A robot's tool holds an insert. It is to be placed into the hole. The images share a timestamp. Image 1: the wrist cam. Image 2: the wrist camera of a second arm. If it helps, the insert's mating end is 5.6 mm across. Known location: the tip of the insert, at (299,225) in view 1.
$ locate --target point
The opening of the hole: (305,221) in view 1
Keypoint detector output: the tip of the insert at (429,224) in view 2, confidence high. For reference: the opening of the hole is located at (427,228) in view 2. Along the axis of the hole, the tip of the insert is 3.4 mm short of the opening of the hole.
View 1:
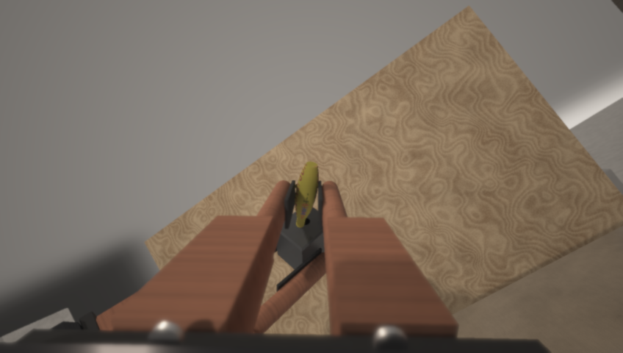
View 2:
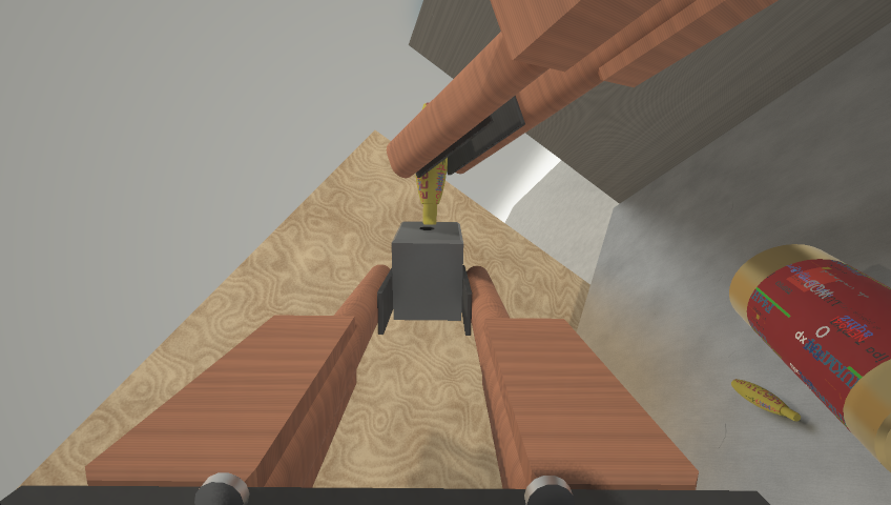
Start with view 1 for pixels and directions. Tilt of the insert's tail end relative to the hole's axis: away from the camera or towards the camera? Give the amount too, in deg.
away, 9°
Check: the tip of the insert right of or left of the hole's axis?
left
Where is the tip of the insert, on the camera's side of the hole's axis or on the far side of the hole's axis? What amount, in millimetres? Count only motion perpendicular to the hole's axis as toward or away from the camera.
camera's side, 6 mm
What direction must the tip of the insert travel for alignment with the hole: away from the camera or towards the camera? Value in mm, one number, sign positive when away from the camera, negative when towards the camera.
6
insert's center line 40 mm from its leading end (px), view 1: (309,175)
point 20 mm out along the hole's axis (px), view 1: (305,201)
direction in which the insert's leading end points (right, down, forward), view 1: [-0.17, 0.85, 0.50]
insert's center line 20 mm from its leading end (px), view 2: (430,175)
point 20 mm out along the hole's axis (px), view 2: (427,181)
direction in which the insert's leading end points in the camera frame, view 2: [-0.02, 1.00, 0.06]
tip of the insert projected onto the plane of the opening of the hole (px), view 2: (429,232)
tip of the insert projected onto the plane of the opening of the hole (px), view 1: (299,228)
